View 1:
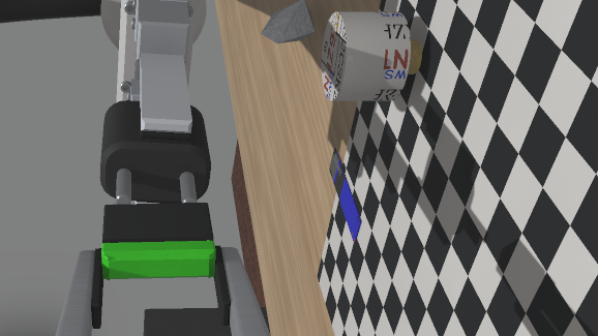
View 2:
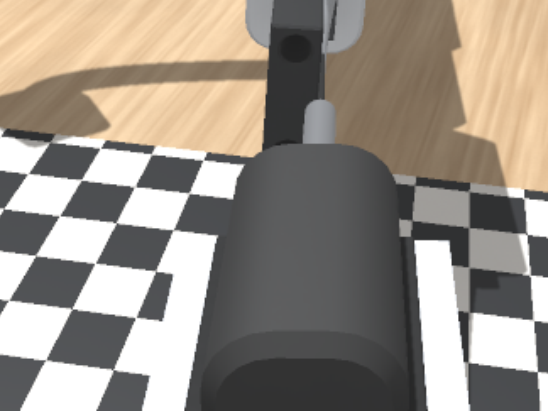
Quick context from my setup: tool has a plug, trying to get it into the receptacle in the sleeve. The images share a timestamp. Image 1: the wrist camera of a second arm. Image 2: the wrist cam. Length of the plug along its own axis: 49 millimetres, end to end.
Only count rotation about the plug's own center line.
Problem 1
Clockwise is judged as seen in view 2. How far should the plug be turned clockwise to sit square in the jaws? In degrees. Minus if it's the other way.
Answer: 0.0
